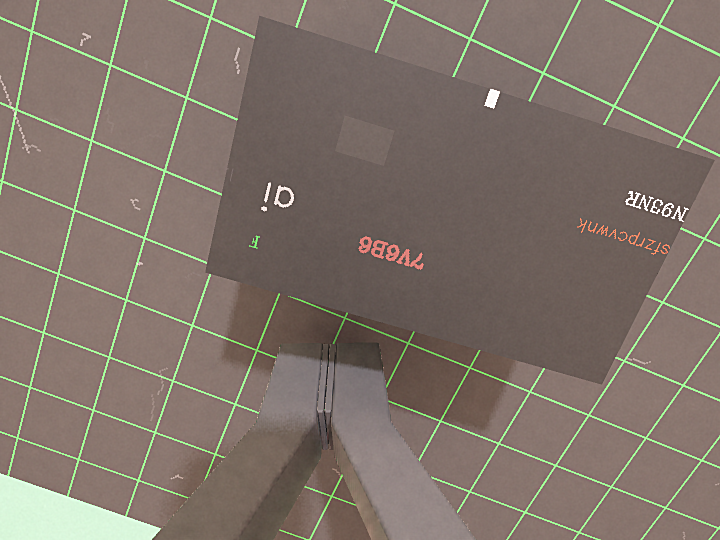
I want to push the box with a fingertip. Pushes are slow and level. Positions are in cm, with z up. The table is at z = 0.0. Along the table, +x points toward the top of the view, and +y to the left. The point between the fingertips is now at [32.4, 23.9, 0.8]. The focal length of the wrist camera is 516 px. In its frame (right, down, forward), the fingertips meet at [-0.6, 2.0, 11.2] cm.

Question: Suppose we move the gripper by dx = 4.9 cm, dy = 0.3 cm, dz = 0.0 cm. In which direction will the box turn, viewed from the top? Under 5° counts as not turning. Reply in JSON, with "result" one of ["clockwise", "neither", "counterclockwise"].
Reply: {"result": "clockwise"}
